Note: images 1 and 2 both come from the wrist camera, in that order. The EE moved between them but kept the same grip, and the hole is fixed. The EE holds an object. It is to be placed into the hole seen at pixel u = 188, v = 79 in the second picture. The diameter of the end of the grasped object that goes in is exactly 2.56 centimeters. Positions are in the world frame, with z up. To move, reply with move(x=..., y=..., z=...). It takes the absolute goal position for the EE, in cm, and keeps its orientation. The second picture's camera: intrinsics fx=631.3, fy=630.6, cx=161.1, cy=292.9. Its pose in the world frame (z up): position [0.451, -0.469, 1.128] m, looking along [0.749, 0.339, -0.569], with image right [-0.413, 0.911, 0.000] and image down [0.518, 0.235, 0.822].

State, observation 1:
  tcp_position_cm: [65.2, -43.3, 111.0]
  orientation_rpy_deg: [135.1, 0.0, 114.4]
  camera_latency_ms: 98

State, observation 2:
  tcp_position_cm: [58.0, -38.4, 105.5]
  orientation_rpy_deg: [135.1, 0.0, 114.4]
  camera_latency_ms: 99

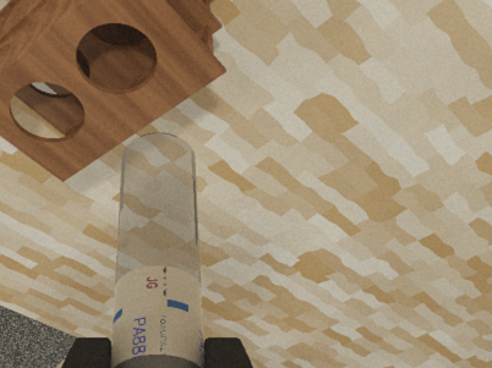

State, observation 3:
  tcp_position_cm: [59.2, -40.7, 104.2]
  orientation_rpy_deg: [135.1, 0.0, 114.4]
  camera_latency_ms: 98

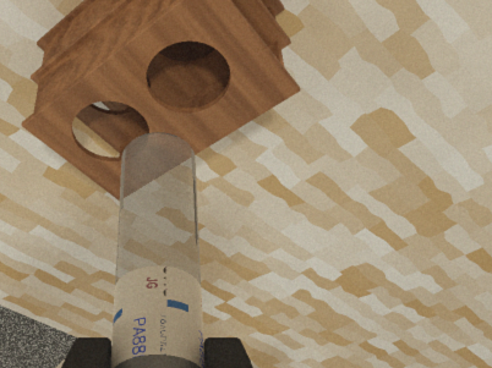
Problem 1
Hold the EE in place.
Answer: move(x=59.2, y=-40.7, z=104.2)
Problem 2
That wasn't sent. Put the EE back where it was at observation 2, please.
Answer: move(x=58.0, y=-38.4, z=105.5)
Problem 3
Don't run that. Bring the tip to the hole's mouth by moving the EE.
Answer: move(x=57.3, y=-40.4, z=102.0)
